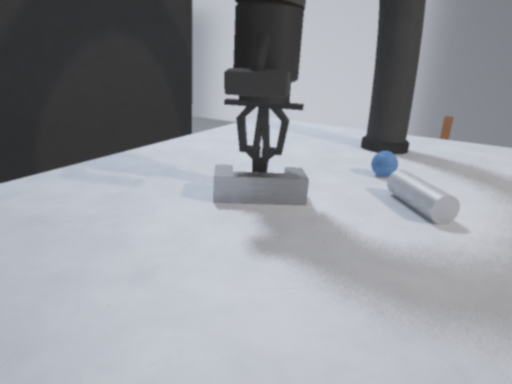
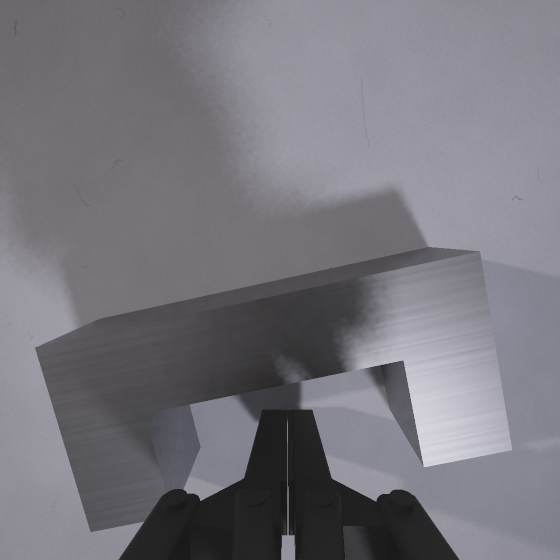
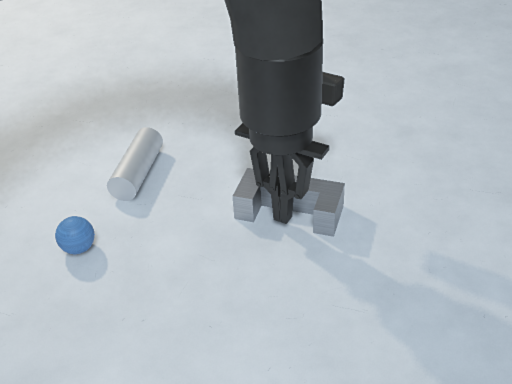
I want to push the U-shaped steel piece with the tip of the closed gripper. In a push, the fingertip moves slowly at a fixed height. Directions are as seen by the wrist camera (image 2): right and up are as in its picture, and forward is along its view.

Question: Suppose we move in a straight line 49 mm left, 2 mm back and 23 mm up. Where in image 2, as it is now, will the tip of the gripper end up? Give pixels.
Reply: (123, 355)

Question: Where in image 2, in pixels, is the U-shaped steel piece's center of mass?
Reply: (272, 357)

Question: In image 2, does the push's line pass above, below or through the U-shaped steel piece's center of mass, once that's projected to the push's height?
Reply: Below it

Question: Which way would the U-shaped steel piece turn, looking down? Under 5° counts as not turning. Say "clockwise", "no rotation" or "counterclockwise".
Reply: clockwise
